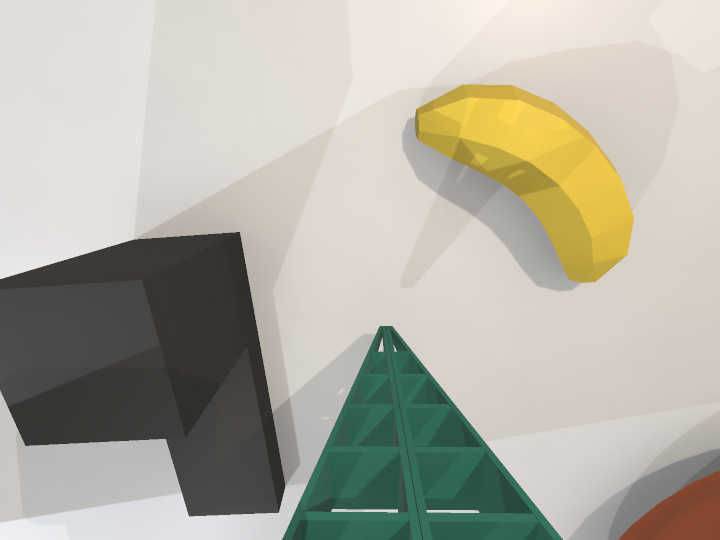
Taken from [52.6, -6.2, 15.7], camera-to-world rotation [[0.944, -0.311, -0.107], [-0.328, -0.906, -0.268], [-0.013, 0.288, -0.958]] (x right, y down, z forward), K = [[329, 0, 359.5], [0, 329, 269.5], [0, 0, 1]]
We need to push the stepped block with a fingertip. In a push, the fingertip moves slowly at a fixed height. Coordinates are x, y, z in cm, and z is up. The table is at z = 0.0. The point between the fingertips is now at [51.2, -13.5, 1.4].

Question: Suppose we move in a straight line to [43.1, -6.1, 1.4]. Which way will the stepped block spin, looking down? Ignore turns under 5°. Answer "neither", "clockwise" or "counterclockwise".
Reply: counterclockwise
